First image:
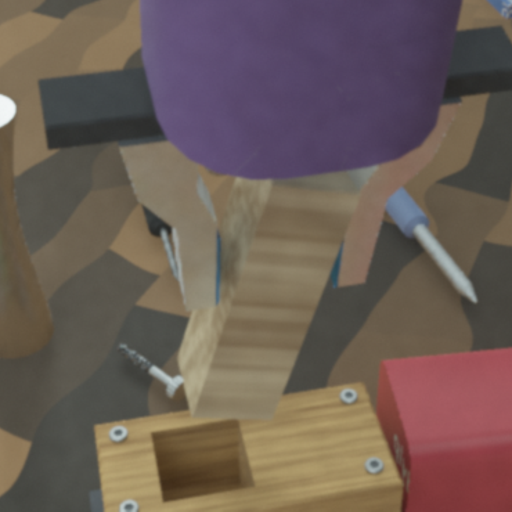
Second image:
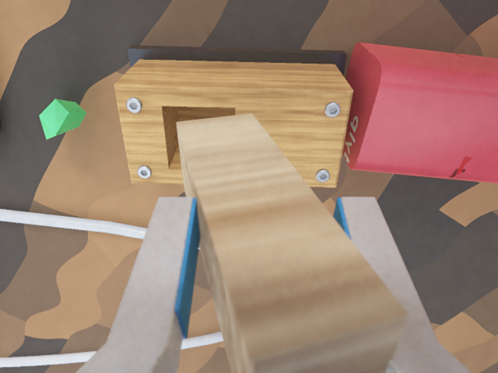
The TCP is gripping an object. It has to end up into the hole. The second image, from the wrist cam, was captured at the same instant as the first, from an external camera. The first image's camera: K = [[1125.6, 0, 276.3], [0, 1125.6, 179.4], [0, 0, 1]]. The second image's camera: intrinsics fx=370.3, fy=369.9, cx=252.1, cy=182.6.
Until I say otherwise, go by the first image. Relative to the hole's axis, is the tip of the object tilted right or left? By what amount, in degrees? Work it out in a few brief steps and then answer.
Tip at (223, 389)
50 mm back along its center line: (284, 219)
If it were straight, that would be at (217, 221)
The difference has a component of 67.3 px right
At about 4.75 px/mm, that's 67.3 / 4.75 = 14.2 mm
Its back end leans asin(14.2 / 50) = 16° that way, so its tip points left
Answer: 16° left

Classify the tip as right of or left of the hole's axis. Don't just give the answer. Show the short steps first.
Tip at (223, 389), hole at (201, 458)
Gap along the axis ≈ 16.7 mm
Pushed straight in, it lands at (225, 438)
Its miss has a component of 24.2 px right
Scale that way ≈ 4.16 px/mm
Offset = 24.2 / 4.16 = 5.8 mm
Answer: Right

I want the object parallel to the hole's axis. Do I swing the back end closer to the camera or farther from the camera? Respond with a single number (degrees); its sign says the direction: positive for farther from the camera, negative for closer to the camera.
-3

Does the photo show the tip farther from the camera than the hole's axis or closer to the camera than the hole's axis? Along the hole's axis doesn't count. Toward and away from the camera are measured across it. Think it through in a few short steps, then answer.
The first image: tip at (223, 389), hole at (201, 458)
The second image: tip at (216, 151), hole at (200, 140)
Let g be the gap along the axis, d the offset away from the first image's camera, and s the offset to the right in the first image
s ≈ 5.8 mm
In the first image it looks 15.3 mm out along the axis: 0.65 g + 0.76 d - 0.01 s = 15.3
In the second image it looks 1.6 mm out along the axis: 0.45 g - 0.88 d - 0.13 s = 1.6
Solving: g = 16.7 mm, d = 5.9 mm
Answer: Farther
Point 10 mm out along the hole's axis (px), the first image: (200, 430)
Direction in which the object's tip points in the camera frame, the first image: [-0.28, 0.82, 0.50]
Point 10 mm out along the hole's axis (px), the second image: (196, 155)
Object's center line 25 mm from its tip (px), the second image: (241, 204)
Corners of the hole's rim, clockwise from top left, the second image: (161, 106), (235, 107), (235, 171), (168, 169)
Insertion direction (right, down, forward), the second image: [0.00, -0.54, 0.84]
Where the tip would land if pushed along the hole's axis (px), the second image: (221, 125)
